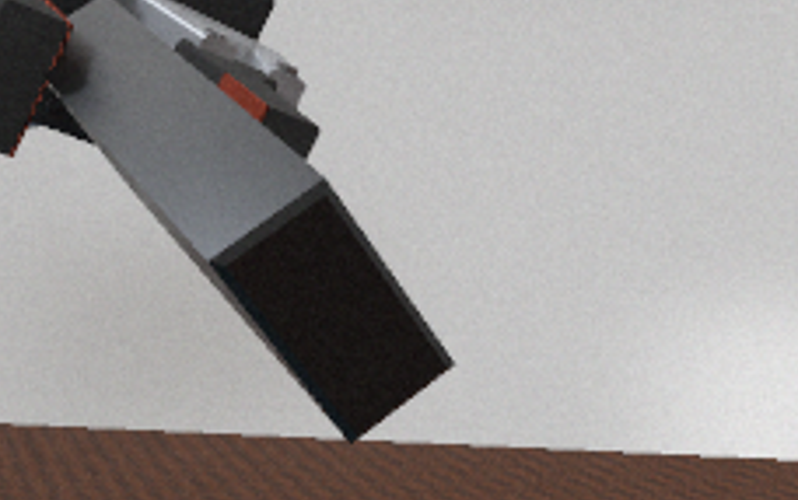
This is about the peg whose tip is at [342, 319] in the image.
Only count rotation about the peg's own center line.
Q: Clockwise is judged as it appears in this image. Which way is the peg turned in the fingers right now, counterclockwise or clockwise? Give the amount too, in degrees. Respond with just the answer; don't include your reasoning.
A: 31° clockwise
